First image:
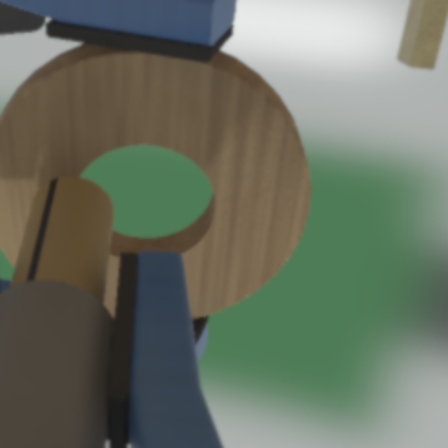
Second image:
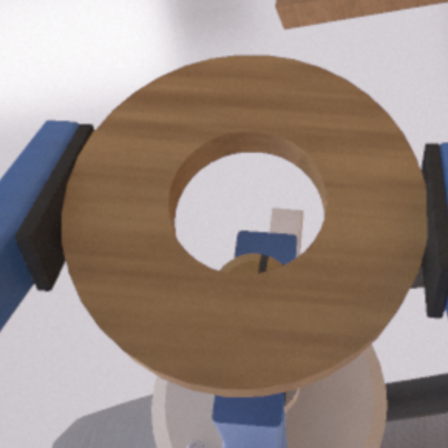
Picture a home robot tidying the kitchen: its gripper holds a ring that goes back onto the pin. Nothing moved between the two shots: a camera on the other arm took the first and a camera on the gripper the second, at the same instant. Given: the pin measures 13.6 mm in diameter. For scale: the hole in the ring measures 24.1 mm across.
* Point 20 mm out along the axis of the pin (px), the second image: (244, 244)
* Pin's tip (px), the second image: (251, 290)
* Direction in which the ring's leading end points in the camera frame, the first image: [-0.06, 0.62, -0.79]
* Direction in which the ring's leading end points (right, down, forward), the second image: [-0.03, 0.49, 0.87]
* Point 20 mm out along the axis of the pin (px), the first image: (85, 143)
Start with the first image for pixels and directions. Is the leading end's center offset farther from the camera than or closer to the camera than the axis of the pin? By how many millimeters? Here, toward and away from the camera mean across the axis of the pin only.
Farther, 0.2 mm
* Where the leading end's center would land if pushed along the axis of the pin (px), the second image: (250, 221)
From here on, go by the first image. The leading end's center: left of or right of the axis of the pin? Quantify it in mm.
Right, 11.6 mm
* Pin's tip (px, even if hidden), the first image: (74, 204)
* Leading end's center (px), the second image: (250, 216)
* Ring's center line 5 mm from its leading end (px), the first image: (144, 190)
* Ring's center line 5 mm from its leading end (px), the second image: (248, 204)
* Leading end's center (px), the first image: (143, 206)
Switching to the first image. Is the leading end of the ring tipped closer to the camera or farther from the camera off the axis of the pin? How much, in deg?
0°
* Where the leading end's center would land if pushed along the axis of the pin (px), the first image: (143, 213)
